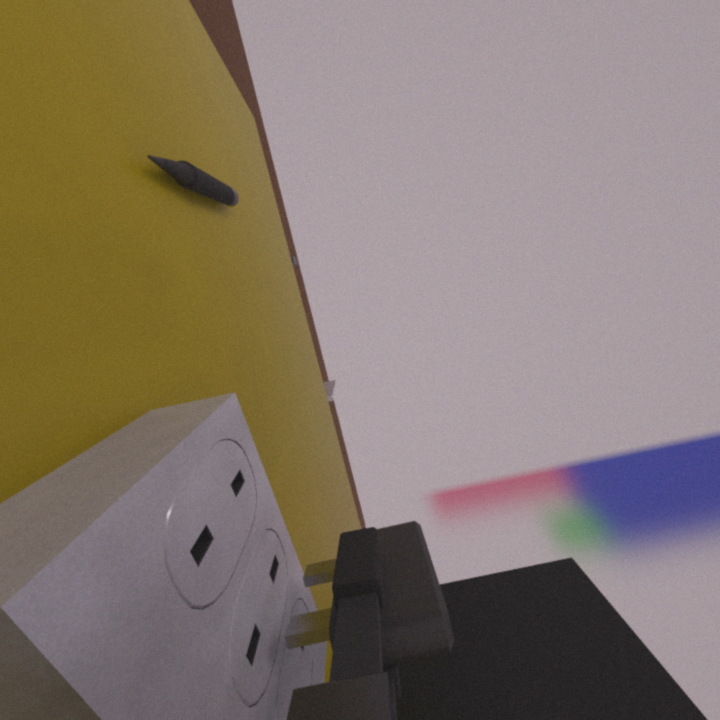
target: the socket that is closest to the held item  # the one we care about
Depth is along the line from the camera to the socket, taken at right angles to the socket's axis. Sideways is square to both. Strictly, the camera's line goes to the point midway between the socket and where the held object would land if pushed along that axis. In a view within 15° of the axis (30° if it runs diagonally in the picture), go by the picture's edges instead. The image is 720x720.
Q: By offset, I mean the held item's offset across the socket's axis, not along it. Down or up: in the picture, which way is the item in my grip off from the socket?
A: down

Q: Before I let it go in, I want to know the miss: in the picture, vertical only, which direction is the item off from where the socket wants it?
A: Down

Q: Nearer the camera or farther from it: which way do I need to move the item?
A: Nearer the camera.

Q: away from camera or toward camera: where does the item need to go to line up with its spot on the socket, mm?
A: toward camera, 6 mm

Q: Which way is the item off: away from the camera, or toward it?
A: away

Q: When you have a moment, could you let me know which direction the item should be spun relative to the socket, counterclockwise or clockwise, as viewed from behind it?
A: Counterclockwise

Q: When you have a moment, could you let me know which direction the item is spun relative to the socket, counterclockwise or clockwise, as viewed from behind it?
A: Clockwise

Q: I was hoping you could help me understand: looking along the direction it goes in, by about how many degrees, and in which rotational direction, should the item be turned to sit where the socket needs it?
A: 17° counterclockwise
